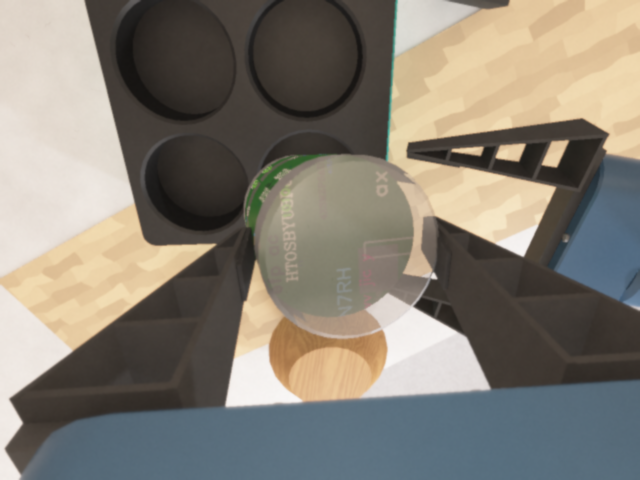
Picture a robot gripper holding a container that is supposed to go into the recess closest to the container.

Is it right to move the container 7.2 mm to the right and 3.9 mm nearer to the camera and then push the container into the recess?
No. Tilt the container's back end 11° to the left and 15° further from the camera, pivoting on its leading end. Then make that move, and guide it straight in.
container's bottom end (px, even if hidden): (298, 210)
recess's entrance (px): (309, 183)
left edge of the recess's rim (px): (259, 183)
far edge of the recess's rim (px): (309, 228)
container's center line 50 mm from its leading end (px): (317, 224)
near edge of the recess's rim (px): (309, 132)
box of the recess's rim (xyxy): [259, 133, 359, 228]
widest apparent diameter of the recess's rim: 100 px
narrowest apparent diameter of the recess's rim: 95 px
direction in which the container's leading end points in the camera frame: [-0.23, -0.20, 0.95]
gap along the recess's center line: 36.4 mm
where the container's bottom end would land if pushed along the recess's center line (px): (299, 189)
